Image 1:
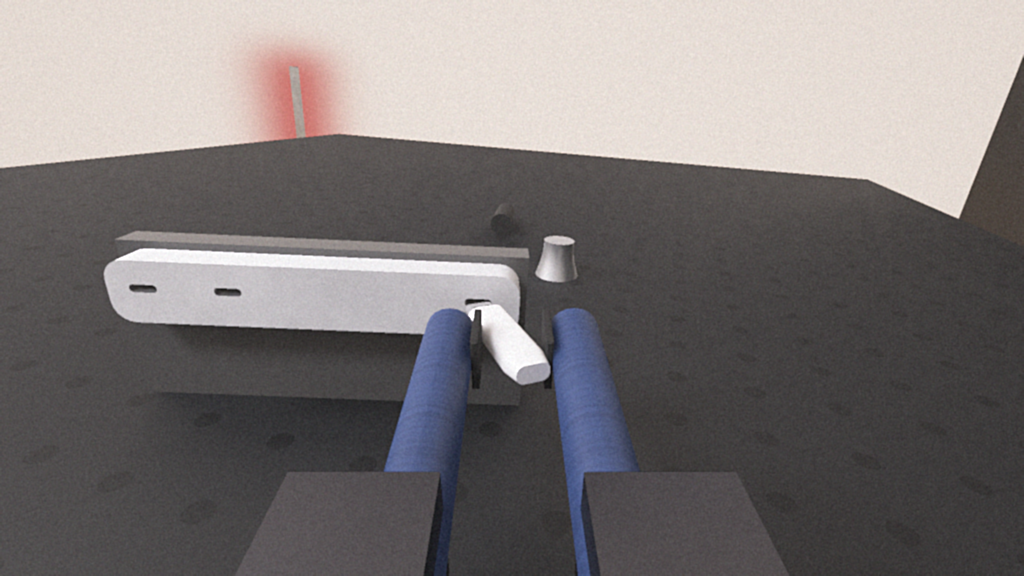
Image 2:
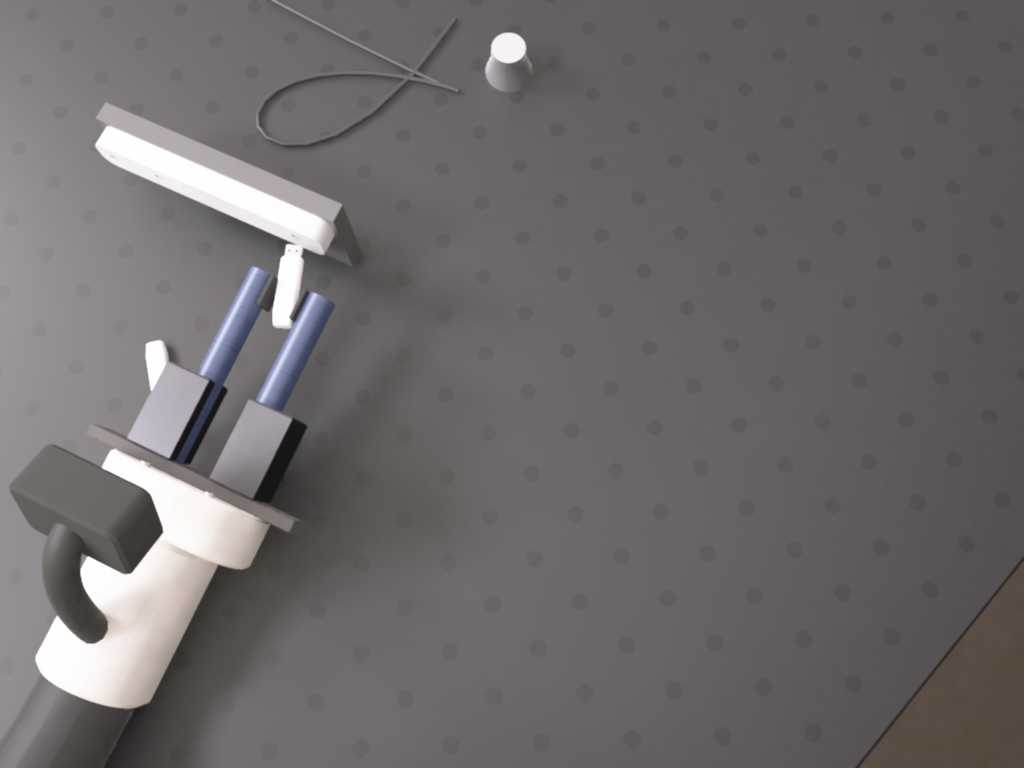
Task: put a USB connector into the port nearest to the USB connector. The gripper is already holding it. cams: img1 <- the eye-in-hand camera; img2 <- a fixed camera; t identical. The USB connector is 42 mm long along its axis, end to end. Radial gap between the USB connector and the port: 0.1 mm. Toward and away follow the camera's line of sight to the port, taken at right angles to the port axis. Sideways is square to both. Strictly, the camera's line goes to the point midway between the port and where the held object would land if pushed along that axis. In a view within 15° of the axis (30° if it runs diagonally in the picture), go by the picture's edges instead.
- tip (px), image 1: (478, 306)
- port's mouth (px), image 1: (477, 302)
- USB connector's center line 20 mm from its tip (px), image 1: (500, 333)
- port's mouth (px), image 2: (298, 238)
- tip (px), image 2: (294, 245)
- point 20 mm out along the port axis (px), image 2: (279, 272)
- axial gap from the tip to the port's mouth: 4.5 mm
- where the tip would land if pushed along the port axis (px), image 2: (299, 238)
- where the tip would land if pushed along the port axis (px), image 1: (479, 300)

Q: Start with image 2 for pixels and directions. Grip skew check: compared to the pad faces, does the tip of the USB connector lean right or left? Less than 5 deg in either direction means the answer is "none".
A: left

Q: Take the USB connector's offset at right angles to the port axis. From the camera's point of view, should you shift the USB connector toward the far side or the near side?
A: The far side

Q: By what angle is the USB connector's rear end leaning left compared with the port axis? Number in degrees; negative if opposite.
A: -18

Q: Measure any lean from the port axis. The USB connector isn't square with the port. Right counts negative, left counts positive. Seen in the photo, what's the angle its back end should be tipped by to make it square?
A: 18°

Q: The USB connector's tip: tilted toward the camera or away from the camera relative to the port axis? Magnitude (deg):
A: away, 10 deg
